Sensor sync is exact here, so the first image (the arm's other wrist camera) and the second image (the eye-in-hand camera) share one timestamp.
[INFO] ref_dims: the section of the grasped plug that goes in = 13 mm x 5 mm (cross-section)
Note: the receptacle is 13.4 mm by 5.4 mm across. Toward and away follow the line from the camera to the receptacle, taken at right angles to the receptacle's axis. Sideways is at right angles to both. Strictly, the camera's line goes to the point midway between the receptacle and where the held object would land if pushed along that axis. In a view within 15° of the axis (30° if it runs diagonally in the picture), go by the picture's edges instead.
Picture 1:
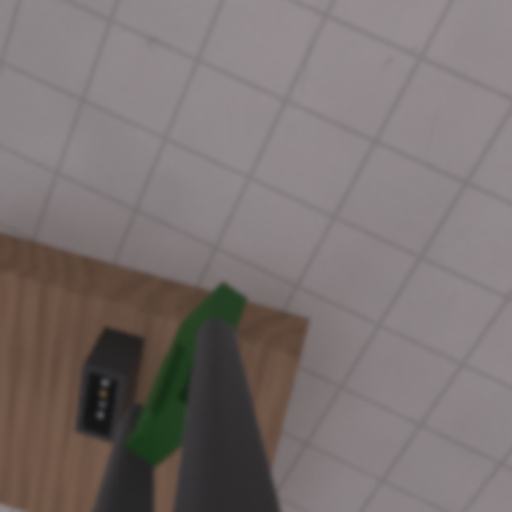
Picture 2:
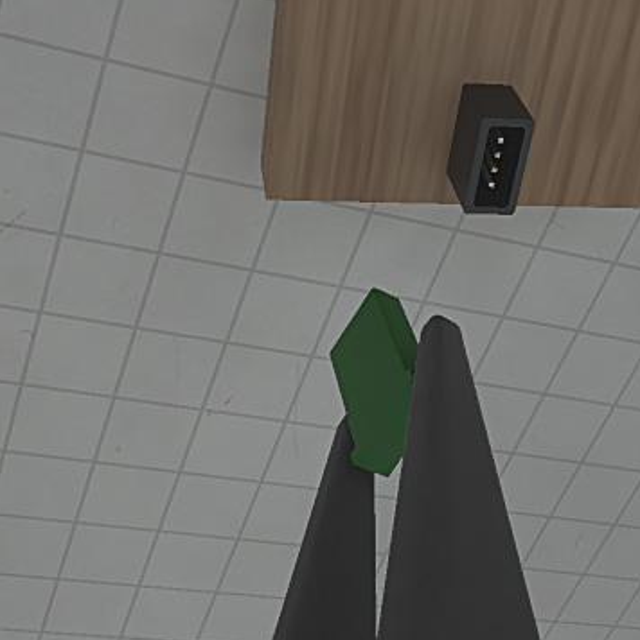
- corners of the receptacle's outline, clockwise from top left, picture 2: (489, 126), (526, 127), (507, 207), (472, 206)
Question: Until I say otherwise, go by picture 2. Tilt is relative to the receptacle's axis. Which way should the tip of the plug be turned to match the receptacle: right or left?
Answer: Right
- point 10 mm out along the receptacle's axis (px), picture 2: (518, 204)
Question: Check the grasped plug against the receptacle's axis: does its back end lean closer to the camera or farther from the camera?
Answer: closer
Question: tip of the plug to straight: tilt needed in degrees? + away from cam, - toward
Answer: -7°
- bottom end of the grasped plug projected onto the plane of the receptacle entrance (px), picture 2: (362, 319)
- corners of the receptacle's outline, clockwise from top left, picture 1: (88, 370), (118, 379), (109, 437), (81, 428)
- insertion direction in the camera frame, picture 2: [-0.17, -0.49, 0.85]
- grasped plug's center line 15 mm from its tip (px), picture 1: (187, 378)
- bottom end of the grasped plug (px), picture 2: (363, 326)
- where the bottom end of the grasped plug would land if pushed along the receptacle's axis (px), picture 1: (215, 304)
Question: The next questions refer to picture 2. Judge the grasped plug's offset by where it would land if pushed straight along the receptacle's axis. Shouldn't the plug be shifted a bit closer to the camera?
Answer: Yes
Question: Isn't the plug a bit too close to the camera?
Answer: No
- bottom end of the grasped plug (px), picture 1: (213, 310)
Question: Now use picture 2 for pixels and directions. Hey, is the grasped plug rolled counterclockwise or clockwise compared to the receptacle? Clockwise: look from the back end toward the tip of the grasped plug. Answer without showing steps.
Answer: clockwise
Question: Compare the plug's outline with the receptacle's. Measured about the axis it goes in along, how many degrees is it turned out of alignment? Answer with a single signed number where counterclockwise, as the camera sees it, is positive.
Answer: -26 degrees
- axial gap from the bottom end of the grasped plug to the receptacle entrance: 1.7 mm
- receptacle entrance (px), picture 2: (498, 167)
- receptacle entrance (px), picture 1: (99, 404)
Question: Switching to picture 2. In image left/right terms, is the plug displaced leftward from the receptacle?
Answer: Yes
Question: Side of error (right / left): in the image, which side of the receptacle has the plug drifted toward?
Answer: Left
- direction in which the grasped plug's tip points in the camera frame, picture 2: [-0.20, -0.36, 0.91]
